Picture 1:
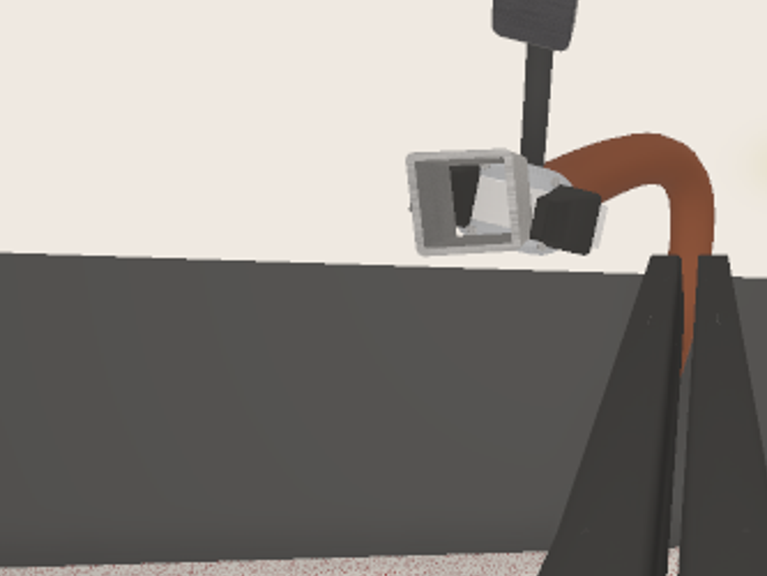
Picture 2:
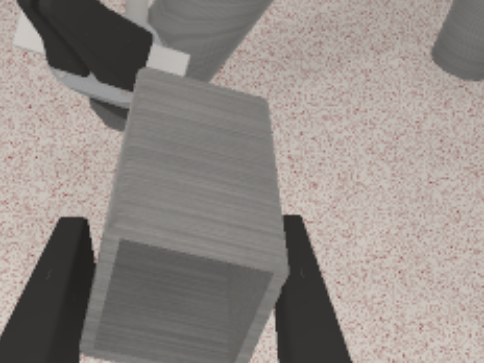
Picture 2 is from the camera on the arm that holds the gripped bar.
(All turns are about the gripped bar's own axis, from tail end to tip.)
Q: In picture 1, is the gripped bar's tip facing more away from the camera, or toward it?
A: Toward
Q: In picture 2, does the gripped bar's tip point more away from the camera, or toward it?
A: Away
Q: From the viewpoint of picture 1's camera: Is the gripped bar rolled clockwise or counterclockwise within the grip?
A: Counterclockwise
